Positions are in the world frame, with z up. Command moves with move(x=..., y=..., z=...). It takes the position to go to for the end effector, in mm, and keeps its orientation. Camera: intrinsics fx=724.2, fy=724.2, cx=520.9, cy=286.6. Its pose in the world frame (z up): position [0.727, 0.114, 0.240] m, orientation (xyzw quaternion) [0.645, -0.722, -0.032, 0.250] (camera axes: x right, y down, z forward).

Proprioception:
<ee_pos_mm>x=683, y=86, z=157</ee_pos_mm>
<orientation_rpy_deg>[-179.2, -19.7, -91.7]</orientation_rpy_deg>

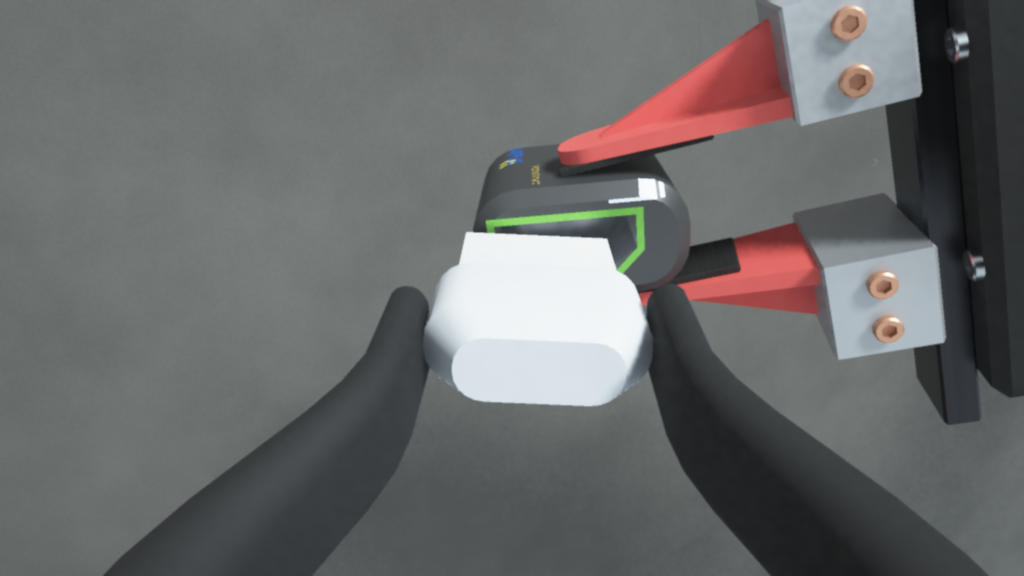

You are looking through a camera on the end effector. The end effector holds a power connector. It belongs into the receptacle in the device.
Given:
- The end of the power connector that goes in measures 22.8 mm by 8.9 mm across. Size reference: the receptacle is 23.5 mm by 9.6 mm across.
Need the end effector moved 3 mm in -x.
move(x=680, y=86, z=157)
